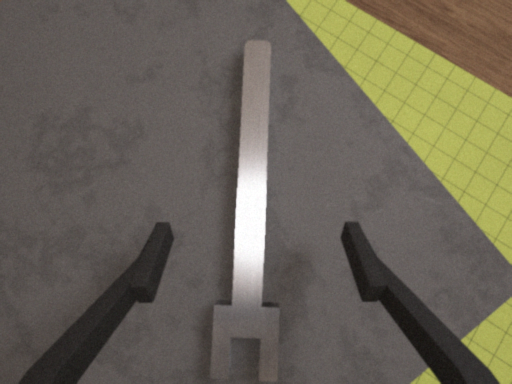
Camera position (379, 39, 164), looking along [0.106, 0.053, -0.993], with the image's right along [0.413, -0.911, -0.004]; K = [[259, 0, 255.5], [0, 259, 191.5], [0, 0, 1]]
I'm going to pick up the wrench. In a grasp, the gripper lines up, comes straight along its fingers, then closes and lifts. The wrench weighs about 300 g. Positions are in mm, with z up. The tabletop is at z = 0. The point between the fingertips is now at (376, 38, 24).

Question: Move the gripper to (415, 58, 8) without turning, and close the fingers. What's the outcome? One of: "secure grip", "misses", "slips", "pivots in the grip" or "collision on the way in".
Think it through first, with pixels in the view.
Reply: Open fingertips: (179, 156) and (327, 156)
Their height above the table: 8 mm
Way in: clear.
The fingers overlap it by 8 mm from their tips.
Width at the pads: 17 mm
Once gripped, the pads press on it head-on.
Weight: about 300 g
Center of mass: (250, 213)
The pads can hold that.
Answer: secure grip

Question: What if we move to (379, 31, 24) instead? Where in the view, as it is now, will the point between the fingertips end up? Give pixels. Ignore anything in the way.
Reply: (270, 229)

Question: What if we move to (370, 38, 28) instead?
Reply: (252, 240)

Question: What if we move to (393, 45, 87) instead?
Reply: (258, 171)

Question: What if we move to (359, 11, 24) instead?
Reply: (290, 279)

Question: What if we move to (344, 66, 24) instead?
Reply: (183, 262)

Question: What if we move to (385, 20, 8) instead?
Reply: (290, 227)

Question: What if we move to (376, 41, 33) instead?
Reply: (251, 228)
